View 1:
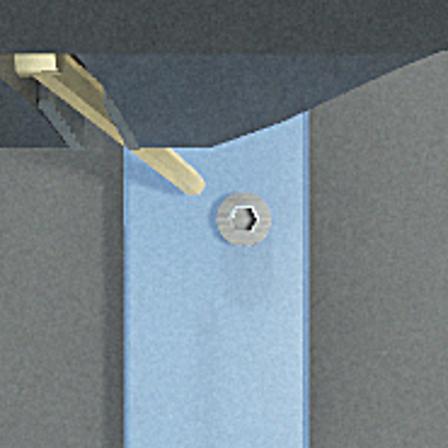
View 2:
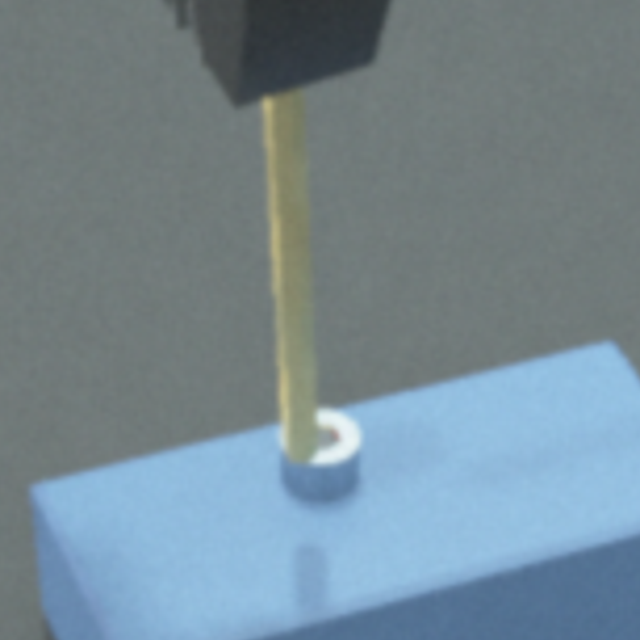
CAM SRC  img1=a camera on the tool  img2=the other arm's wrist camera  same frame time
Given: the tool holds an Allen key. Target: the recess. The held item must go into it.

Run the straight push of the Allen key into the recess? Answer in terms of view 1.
No. Swing the Allen key's tail end 5.8° right and 4.3° toward the bottom of the picture, pivoting on its tip. Shift the Allen key 7 mm right and 4 mm toward the bottom of the picture. Then push it straight in.
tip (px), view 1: [194, 185]
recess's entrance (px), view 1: [243, 219]
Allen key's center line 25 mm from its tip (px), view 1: [159, 155]
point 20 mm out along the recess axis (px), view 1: [240, 214]
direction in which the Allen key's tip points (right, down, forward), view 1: [0.10, 0.07, 0.99]
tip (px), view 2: [301, 453]
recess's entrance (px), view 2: [319, 436]
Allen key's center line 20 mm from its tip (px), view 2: [293, 286]
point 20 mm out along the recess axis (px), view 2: [320, 255]
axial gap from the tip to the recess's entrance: 5 mm
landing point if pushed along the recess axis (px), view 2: [301, 492]
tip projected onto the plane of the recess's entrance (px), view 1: [196, 187]
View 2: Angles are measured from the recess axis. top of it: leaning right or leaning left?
left
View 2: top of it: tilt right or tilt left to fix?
right
